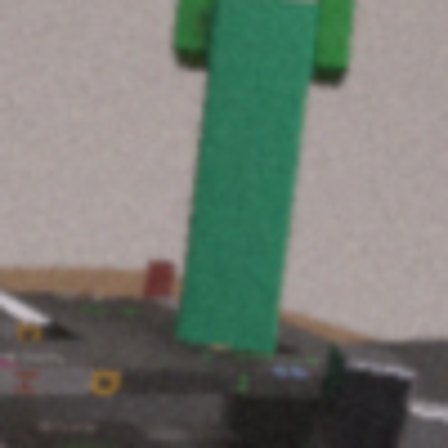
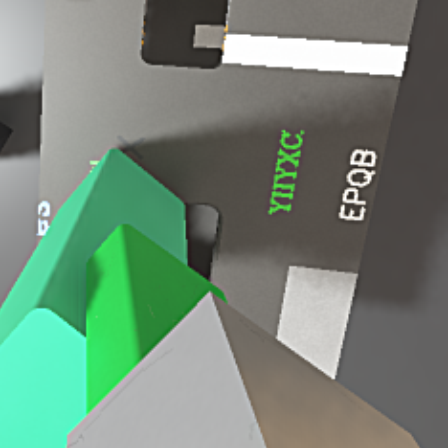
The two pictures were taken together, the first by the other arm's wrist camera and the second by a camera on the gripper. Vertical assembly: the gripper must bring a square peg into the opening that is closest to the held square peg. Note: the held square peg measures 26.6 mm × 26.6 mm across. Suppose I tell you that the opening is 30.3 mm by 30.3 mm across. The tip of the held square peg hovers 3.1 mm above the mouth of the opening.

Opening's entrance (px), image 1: (235, 338)
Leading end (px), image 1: (225, 337)
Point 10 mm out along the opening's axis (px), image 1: (241, 305)
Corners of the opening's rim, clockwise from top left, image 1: (165, 323), (249, 327), (307, 353), (220, 350)
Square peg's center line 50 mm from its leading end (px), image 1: (248, 156)
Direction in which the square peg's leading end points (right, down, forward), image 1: [-0.10, 0.95, 0.29]
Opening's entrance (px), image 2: (161, 251)
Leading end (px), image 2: (120, 210)
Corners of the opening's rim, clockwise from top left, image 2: (113, 196), (221, 208), (208, 304), (106, 291)
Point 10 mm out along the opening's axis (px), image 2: (159, 266)
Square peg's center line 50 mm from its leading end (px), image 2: (98, 288)
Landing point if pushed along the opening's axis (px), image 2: (121, 206)
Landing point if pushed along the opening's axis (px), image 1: (223, 348)

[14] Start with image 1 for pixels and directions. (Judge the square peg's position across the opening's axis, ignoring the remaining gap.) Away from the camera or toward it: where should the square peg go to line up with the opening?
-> Away from it

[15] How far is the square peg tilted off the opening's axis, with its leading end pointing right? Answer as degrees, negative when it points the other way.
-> 2

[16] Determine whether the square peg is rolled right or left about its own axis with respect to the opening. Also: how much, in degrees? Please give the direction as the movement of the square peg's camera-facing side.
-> Left, 35°

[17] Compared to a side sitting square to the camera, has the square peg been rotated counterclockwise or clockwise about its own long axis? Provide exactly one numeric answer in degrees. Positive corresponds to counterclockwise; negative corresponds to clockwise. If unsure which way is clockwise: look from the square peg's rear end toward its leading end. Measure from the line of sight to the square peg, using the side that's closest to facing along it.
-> -1

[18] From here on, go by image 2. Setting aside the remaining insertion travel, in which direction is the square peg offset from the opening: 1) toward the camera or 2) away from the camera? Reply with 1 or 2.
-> 1
